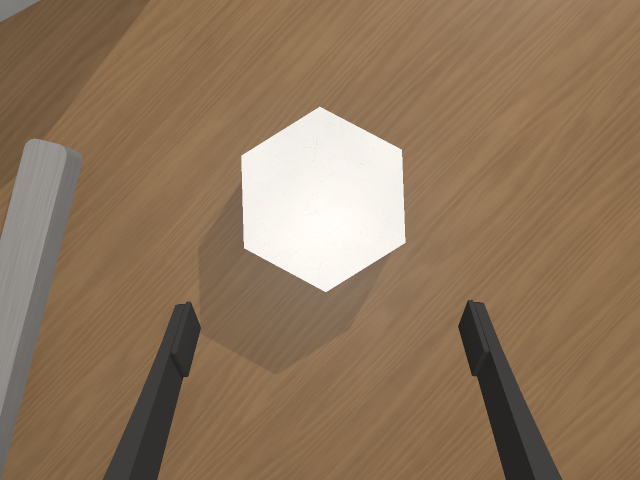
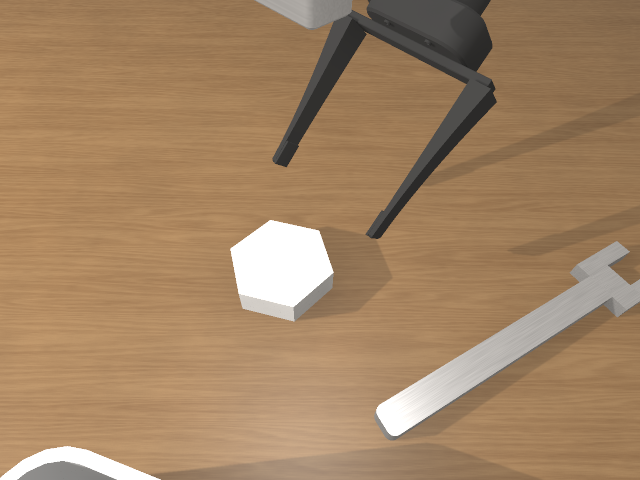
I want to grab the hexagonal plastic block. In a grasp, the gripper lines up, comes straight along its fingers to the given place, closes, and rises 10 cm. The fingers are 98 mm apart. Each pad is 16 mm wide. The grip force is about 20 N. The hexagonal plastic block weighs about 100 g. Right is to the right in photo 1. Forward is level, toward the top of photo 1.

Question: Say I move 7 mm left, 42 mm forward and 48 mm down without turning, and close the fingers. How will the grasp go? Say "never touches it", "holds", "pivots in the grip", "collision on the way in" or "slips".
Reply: holds
